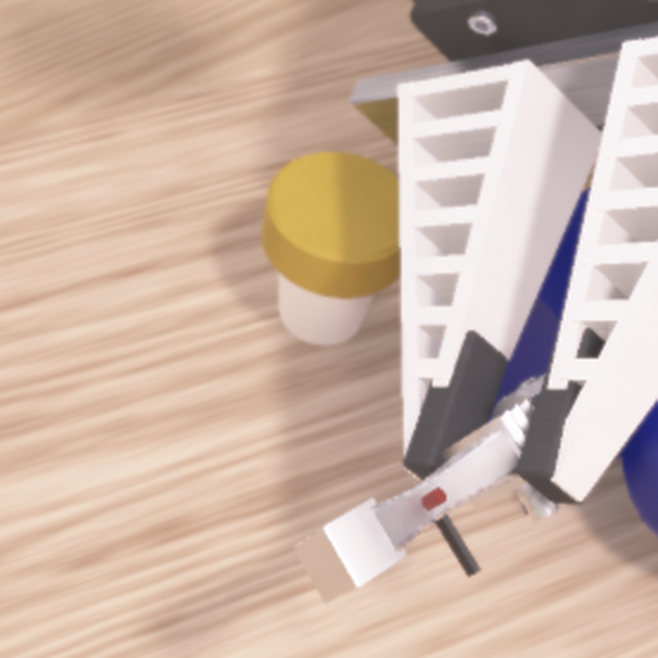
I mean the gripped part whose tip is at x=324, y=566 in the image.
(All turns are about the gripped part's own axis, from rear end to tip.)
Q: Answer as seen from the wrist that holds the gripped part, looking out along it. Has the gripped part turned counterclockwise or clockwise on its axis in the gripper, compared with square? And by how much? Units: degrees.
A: clockwise, 24.5 degrees
